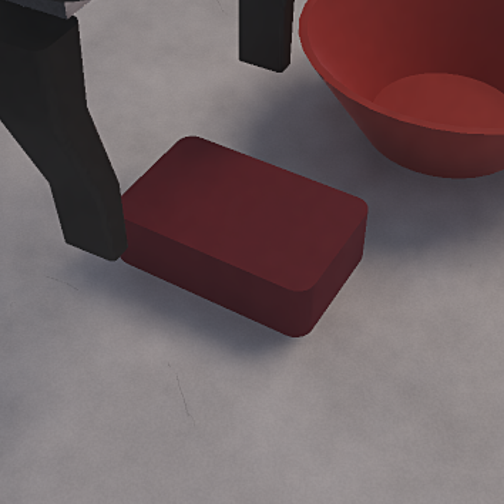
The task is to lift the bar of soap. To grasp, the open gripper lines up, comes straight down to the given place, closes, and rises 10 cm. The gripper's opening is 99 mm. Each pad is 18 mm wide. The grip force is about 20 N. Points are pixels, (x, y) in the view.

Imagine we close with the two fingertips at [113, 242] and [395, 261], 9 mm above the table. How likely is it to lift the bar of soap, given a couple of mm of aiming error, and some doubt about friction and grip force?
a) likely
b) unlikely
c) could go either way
c
